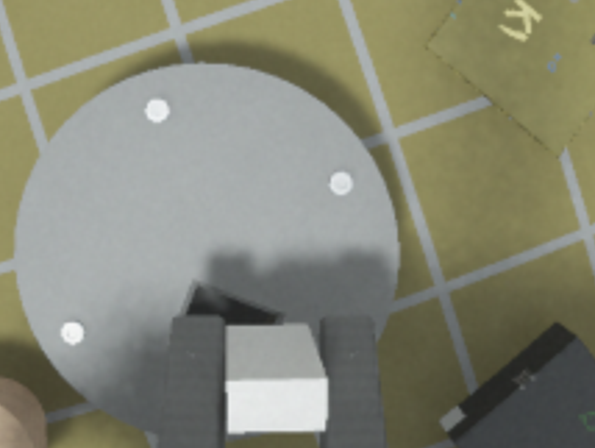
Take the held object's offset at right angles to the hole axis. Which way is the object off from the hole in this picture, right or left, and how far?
Right, 8 mm

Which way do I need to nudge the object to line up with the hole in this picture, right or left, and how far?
Left, 8 mm

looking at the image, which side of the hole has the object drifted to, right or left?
right

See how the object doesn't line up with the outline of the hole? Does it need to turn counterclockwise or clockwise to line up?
clockwise

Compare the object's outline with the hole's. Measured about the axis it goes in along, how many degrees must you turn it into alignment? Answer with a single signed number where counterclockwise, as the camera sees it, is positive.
-22 degrees

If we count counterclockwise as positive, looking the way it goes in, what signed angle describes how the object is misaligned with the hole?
22°

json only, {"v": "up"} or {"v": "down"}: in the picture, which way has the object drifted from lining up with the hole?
{"v": "down"}

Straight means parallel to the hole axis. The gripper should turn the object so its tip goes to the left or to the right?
So the tip goes to the right.
